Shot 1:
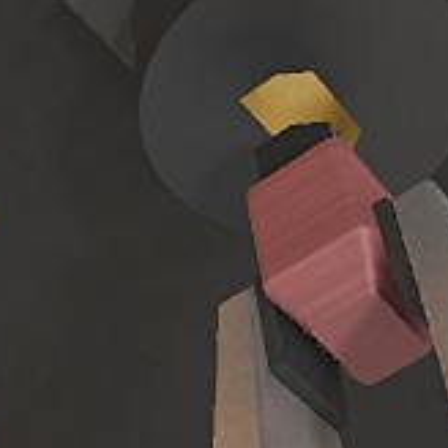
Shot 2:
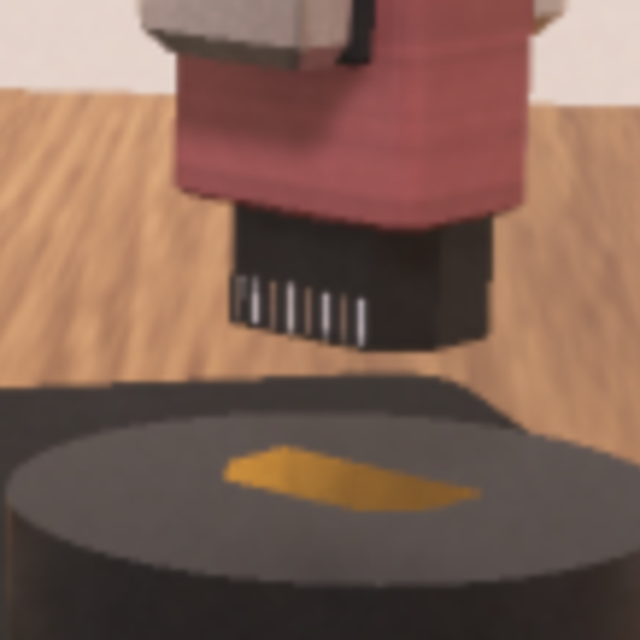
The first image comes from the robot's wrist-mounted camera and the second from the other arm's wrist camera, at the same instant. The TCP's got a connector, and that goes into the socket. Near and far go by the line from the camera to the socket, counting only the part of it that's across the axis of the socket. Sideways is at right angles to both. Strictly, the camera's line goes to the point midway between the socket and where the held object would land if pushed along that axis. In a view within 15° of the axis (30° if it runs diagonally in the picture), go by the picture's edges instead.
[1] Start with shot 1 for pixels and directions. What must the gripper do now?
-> It's lined up and straight, so guide it straight in.
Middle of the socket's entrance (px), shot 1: [307, 121]
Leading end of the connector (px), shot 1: [322, 170]
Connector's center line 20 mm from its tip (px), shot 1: [349, 262]
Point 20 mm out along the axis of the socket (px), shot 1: [332, 204]
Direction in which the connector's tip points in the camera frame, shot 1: [0.05, -0.51, 0.86]
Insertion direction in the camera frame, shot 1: [0.05, -0.51, 0.86]
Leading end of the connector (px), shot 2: [343, 328]
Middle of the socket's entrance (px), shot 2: [338, 482]
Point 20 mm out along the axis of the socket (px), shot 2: [346, 227]
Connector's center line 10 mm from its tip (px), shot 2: [347, 199]
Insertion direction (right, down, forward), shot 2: [-0.02, 0.94, 0.35]
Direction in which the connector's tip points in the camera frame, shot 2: [-0.02, 0.94, 0.35]
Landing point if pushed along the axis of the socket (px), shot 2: [338, 482]
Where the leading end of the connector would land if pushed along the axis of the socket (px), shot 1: [307, 121]
